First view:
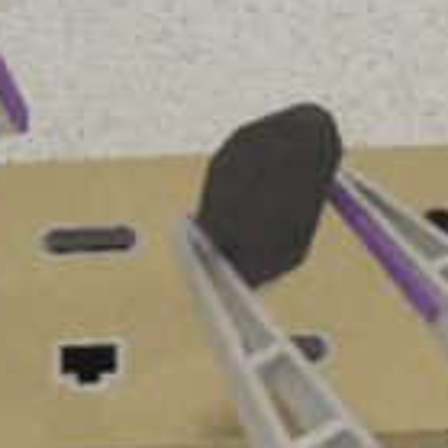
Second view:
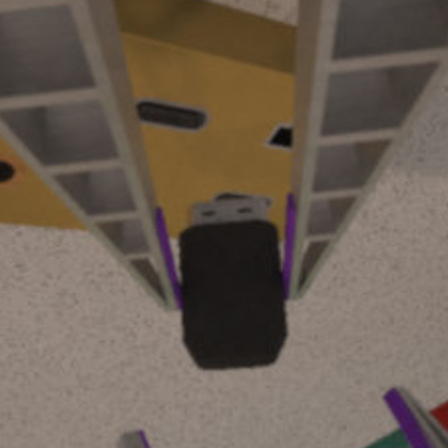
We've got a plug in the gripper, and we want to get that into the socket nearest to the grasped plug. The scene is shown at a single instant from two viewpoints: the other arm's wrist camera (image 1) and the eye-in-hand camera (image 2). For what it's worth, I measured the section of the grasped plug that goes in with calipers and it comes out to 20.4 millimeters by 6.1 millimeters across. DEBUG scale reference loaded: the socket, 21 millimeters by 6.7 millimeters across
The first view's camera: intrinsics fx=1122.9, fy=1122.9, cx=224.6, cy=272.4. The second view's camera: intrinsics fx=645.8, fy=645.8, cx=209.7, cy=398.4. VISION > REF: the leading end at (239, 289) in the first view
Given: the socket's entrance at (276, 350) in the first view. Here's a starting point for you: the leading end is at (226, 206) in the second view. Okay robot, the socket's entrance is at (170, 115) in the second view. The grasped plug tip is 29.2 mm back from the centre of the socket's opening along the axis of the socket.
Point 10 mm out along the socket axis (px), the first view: (278, 327)
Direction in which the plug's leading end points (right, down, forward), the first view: [-0.16, 0.59, 0.80]
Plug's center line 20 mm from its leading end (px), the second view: (231, 277)
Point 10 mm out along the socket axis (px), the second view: (177, 146)
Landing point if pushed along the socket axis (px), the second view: (201, 115)
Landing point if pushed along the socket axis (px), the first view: (236, 360)
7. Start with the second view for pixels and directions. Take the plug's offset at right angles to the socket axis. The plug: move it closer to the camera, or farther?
Closer
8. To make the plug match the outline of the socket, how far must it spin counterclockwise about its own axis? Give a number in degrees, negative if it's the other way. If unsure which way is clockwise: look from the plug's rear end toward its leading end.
-31
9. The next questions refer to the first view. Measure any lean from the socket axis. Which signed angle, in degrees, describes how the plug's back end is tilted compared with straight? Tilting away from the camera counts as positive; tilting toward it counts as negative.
+6°
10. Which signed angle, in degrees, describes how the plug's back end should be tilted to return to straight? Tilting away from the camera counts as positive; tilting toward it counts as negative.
-6°
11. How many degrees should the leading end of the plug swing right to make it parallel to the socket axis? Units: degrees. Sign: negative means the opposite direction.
8
